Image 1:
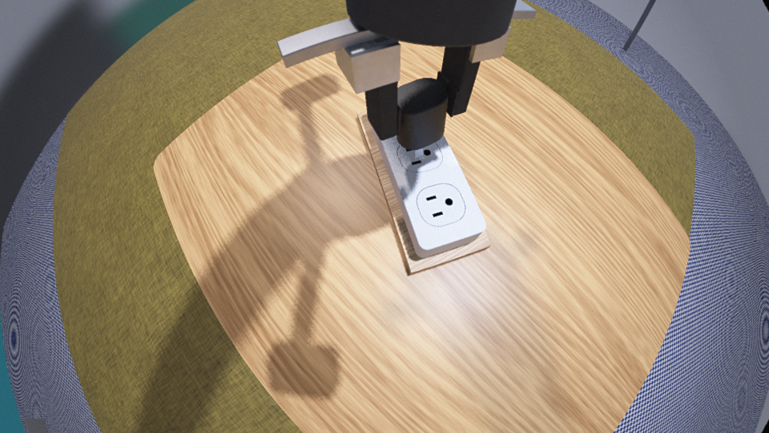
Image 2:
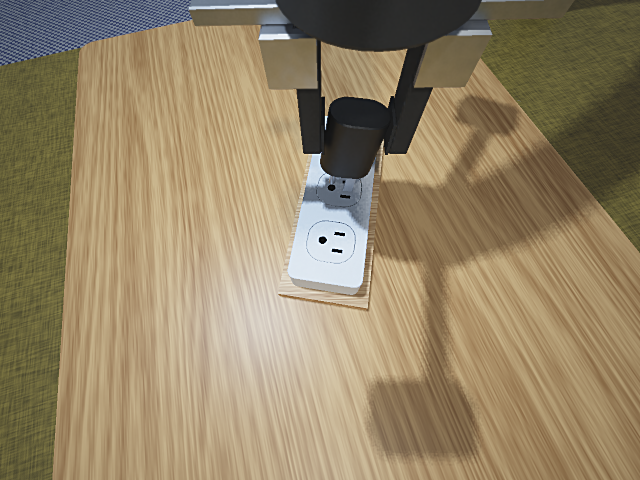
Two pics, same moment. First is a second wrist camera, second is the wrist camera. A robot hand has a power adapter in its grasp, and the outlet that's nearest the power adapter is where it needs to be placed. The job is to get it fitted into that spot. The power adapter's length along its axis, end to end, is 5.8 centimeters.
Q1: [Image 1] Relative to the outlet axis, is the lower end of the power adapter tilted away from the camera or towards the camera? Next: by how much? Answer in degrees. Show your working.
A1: If it were straight, the power adapter would be seen about 37° from end-on
It's seen about 30° from end-on
Its rear end leans 37 - 30 = 7° towards the camera, so its lower end points away from the camera
Answer: 7° away

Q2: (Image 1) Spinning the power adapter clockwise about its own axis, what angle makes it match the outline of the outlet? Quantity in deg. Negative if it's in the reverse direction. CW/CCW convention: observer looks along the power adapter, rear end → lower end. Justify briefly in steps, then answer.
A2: Across its lower end, its midline runs from (410, 151) to (430, 142)
Matched to the outlet, that would run from (410, 149) to (431, 143)
So it's rolled about 8° counterclockwise
Answer: 8

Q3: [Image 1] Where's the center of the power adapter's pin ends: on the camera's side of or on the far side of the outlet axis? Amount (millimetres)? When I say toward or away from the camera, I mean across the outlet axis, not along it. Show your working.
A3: Image 1: lower end at (420, 146), outlet at (419, 154)
Image 2: lower end at (339, 182), outlet at (339, 188)
Let g be the gap along the axis, d the offset away from image 1's camera, and s the offset to the right in image 1
s ≈ -0.3 mm
In image 1 it looks 5.7 mm out along the axis: 0.58 g + 0.82 d = 5.7
In image 2 it looks 4.1 mm out along the axis: 0.56 g - 0.71 d + 0.43 s = 4.1
Solving: g = 8.6 mm, d = 0.8 mm
Answer: 0.8 mm to the far side
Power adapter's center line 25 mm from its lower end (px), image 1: (420, 127)
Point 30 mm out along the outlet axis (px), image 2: (341, 161)
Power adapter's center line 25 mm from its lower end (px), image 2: (347, 157)
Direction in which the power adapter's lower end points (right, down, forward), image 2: [-0.10, 0.42, 0.90]
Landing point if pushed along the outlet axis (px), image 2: (339, 189)
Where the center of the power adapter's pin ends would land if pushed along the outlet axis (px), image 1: (419, 153)

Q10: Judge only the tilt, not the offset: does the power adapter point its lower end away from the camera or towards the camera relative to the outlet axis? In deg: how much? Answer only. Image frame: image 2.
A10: 4° towards
